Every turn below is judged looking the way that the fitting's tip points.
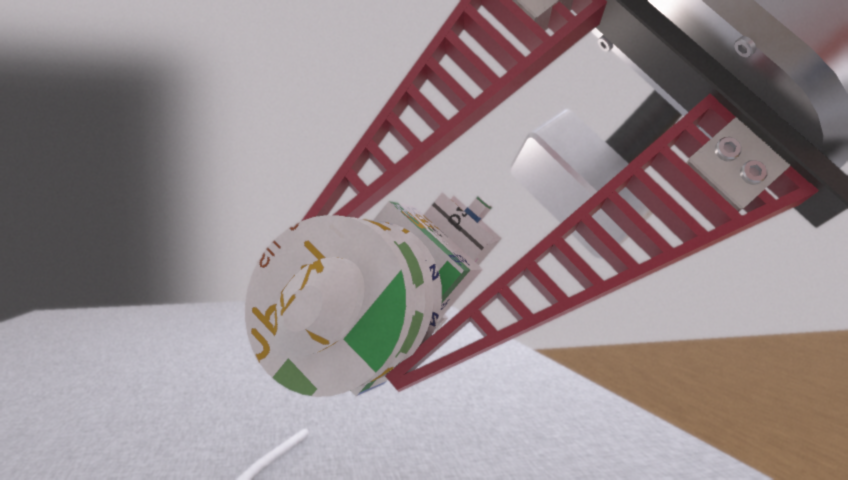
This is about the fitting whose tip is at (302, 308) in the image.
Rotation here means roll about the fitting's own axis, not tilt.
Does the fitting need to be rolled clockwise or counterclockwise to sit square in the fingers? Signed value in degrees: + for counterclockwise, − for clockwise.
5
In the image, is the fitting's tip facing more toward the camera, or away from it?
toward
